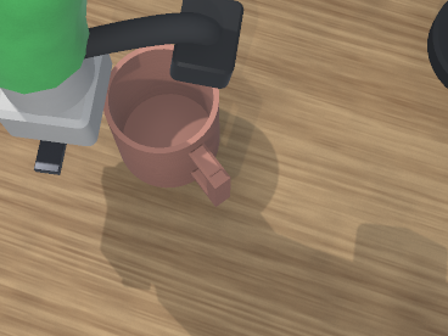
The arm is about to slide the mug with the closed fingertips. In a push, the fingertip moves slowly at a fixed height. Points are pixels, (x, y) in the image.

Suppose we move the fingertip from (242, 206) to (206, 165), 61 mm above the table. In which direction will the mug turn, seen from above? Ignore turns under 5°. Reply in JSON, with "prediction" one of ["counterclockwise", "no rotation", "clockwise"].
{"prediction": "no rotation"}
